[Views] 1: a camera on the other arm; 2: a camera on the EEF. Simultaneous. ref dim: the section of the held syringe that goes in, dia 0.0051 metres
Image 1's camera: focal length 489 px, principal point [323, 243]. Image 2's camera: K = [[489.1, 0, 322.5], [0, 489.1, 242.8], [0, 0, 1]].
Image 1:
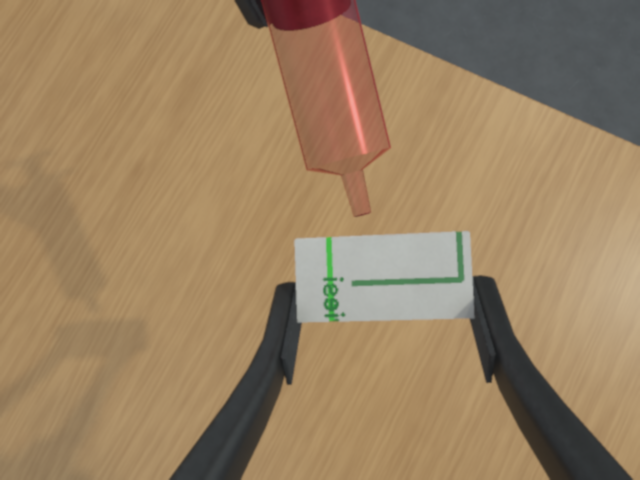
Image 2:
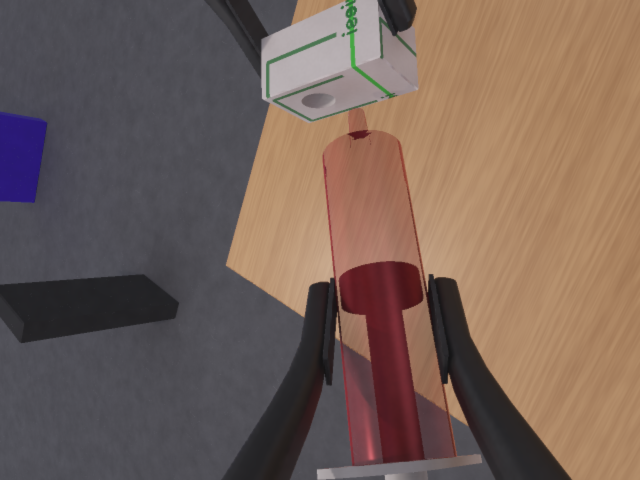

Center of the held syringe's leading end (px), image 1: [362, 214]
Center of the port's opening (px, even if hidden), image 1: [409, 236]
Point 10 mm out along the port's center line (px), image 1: [407, 190]
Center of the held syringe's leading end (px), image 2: [356, 113]
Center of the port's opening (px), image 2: [318, 101]
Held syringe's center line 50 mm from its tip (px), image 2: [382, 301]
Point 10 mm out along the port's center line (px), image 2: [319, 137]
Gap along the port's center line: 5.4 mm
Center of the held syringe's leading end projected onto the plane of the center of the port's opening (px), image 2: [355, 93]
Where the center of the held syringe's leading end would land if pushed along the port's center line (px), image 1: [363, 238]
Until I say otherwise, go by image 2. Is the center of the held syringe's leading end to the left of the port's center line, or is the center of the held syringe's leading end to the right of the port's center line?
Right
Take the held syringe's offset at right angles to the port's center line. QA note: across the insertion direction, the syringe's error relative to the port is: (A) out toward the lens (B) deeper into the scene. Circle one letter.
A
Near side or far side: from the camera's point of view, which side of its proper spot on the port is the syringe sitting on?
Near side
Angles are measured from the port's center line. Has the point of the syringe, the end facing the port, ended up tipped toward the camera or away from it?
Away from it
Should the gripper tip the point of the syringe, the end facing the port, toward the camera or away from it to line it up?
Toward the camera
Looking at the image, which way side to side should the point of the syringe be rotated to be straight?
Right
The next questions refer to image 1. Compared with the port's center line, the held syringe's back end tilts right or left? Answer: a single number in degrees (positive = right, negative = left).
-11
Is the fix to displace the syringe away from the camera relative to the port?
No
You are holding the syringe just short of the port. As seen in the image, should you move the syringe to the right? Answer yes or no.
Yes
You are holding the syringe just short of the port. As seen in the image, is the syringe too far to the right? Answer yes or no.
No
